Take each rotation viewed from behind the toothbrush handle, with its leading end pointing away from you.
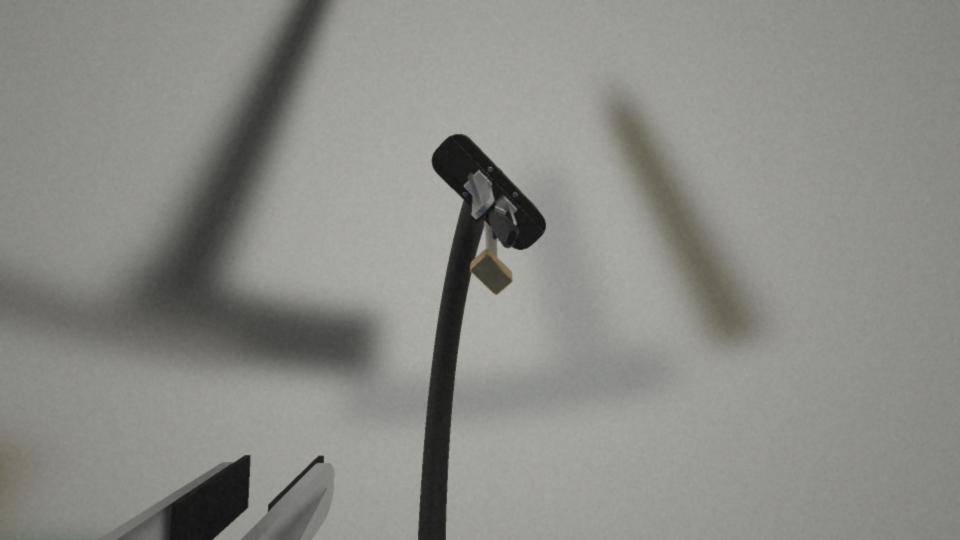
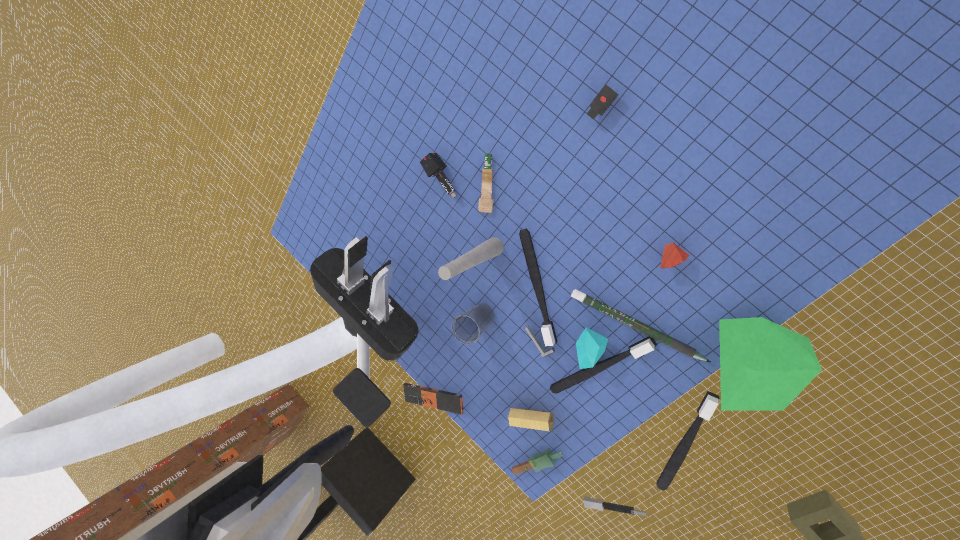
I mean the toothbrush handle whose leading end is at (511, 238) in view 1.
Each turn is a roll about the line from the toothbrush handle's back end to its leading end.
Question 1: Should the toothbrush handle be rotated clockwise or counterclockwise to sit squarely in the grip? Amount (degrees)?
Counterclockwise, 24 deg
